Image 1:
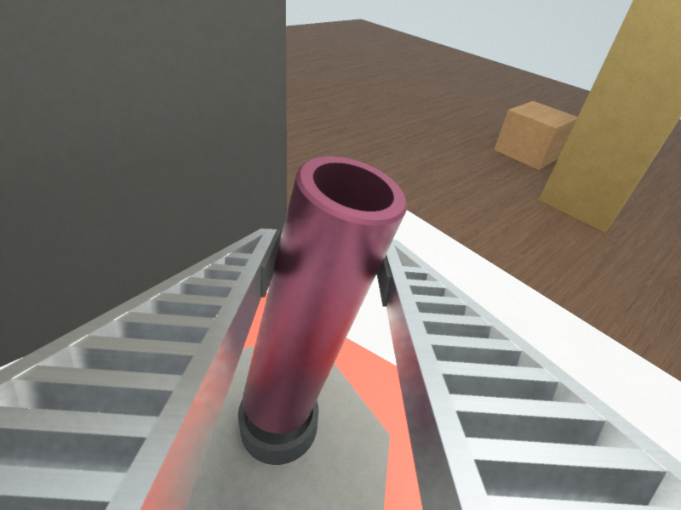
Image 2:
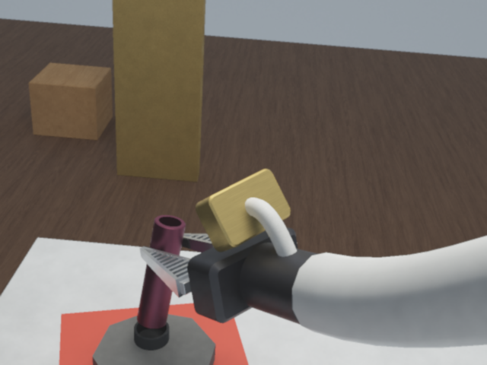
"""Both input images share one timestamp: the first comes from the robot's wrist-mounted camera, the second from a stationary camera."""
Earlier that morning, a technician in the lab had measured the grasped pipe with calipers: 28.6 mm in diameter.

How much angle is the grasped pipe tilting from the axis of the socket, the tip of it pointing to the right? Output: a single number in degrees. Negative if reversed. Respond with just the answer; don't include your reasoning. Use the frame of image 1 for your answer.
-11
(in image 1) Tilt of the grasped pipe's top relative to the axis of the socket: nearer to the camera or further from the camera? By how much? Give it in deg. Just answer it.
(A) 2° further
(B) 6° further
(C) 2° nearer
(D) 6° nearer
C
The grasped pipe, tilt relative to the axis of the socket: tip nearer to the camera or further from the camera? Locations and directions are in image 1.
Further
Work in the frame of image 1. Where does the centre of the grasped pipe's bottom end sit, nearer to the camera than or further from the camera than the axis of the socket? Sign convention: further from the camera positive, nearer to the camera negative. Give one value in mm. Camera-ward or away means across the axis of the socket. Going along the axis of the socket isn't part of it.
-0.2
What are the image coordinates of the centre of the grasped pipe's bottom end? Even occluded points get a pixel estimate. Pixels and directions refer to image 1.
(278, 398)
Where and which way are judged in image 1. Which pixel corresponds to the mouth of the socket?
(278, 410)
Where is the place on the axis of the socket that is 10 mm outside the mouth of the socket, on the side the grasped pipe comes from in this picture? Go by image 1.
(278, 397)
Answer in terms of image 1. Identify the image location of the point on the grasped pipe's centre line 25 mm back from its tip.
(290, 364)
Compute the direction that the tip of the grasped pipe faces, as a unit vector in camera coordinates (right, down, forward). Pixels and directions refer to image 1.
[-0.27, 0.73, 0.63]
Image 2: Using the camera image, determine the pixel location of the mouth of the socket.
(151, 327)
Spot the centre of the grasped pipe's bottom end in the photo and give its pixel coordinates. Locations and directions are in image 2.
(151, 319)
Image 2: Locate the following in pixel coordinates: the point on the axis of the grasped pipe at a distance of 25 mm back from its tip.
(155, 297)
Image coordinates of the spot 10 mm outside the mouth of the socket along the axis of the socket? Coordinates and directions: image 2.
(151, 319)
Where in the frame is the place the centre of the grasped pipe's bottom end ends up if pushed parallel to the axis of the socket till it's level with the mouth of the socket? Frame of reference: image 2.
(151, 327)
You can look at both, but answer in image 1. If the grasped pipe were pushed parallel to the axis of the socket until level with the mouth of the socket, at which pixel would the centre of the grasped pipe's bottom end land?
(278, 410)
